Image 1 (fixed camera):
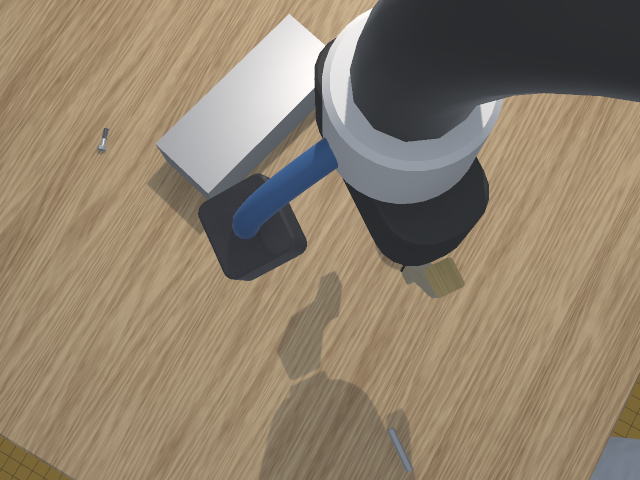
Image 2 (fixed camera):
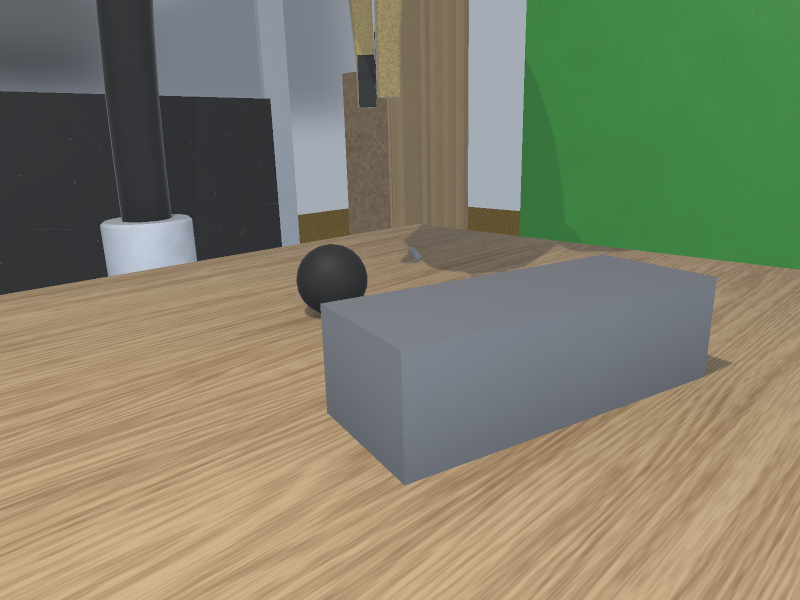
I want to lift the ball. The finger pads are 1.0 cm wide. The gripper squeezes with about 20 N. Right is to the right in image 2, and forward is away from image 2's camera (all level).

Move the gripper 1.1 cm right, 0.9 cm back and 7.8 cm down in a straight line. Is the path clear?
Yes.
